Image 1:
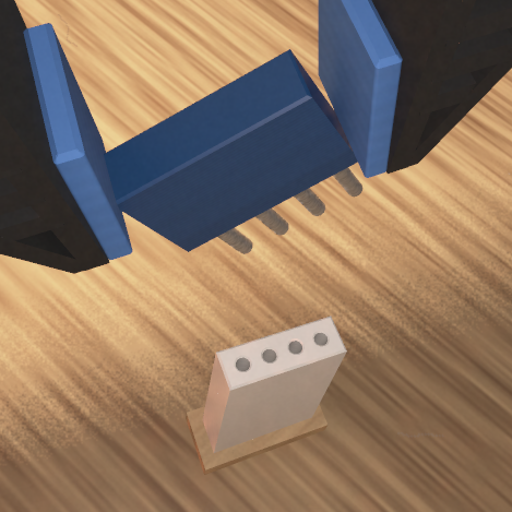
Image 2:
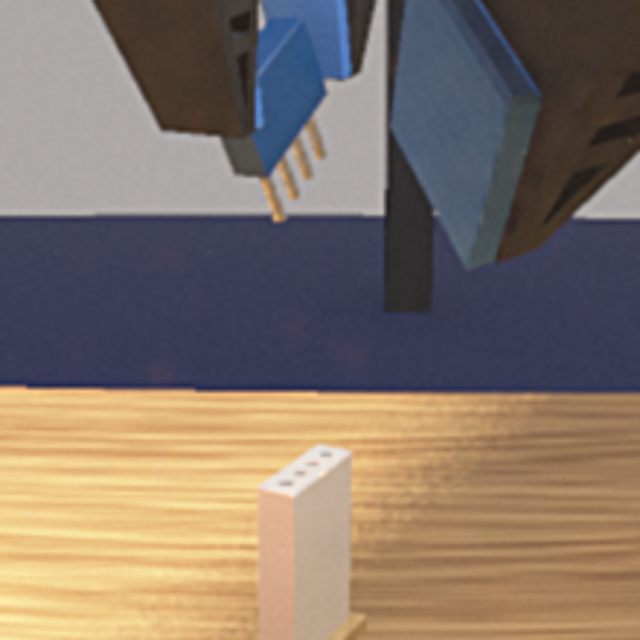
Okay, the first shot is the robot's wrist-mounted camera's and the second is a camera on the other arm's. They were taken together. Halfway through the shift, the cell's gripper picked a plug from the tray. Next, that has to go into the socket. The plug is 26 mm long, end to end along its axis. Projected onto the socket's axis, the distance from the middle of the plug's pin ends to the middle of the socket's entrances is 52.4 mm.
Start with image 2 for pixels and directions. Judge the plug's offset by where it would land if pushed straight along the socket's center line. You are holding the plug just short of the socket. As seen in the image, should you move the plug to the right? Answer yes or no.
Yes

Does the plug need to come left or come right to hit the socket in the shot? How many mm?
Right, 0.8 mm

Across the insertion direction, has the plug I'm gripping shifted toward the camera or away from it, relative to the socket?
It has shifted toward the camera.

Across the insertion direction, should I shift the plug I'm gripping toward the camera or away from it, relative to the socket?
I should shift it away from the camera.

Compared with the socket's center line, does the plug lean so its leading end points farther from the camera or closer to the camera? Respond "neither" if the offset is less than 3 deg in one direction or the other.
farther

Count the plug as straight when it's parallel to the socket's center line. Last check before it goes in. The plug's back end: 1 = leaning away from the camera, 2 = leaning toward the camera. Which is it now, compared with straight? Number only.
2

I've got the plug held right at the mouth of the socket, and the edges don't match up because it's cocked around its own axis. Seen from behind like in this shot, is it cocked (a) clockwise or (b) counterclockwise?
a

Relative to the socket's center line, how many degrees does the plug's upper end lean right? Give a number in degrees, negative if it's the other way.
-15.6
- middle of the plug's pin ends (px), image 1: (299,218)
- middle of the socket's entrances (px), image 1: (282,350)
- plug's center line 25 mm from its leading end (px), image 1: (203,129)
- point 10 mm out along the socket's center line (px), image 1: (291,327)
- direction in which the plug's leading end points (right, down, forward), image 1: [0.35, 0.37, 0.86]
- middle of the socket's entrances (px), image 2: (306,467)
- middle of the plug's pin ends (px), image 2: (301,186)
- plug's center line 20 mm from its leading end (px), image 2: (265,86)
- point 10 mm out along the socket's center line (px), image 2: (306,415)
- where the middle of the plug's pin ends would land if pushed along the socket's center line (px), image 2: (301,485)
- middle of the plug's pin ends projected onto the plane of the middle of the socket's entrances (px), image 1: (250,379)

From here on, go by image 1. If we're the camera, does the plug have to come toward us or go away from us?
away from us

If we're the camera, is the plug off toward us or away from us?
toward us
